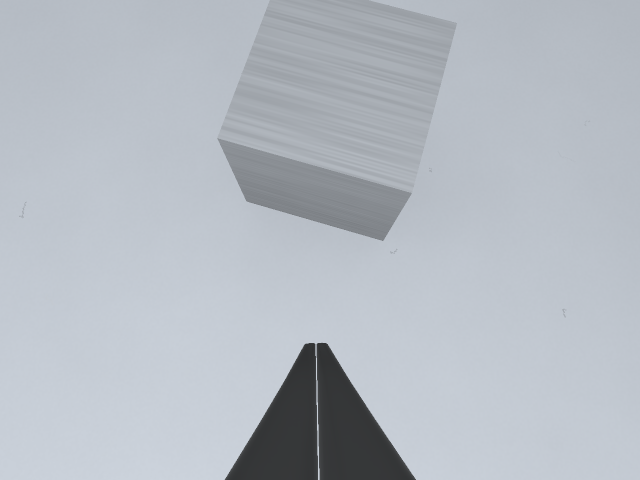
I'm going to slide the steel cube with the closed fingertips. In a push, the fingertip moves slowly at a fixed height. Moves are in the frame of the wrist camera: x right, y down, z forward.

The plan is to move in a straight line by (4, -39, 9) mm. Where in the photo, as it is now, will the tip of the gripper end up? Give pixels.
(333, 176)

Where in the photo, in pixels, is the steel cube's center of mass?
(337, 124)

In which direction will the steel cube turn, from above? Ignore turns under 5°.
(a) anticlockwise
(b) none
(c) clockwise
b
